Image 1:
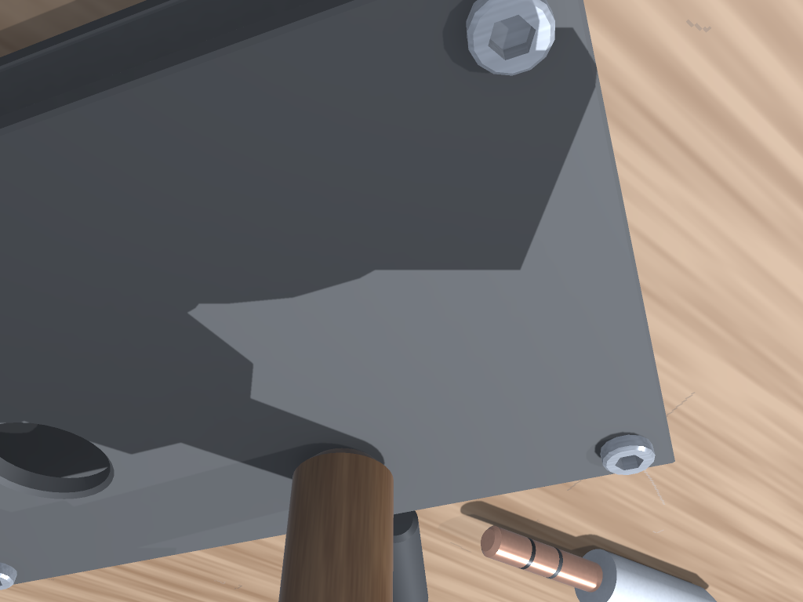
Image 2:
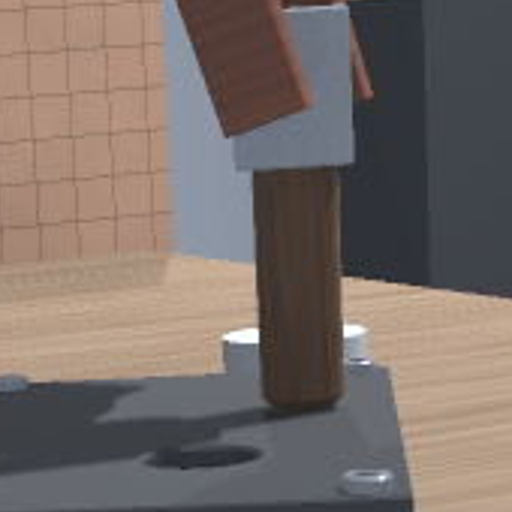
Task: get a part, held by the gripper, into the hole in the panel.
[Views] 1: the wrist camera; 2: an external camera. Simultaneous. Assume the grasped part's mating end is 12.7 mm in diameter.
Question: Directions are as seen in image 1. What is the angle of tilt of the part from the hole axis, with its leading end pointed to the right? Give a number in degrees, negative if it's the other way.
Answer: 0
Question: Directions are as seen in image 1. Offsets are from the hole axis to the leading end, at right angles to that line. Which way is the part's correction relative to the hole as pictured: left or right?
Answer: Left
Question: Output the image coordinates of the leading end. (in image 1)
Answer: (344,467)
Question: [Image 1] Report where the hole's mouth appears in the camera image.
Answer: (42,463)
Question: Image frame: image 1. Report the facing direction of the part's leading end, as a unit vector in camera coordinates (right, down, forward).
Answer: [0.00, -0.71, 0.70]
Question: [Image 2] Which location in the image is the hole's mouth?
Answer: (200,456)
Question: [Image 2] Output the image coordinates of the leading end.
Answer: (303,407)
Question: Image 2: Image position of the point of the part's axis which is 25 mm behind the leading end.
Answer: (297,242)
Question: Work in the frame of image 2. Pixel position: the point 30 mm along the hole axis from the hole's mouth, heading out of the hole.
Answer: (189,237)
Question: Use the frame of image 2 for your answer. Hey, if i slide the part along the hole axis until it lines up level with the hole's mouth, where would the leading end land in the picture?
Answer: (303,408)
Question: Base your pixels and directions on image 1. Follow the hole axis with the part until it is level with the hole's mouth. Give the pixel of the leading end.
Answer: (344,466)
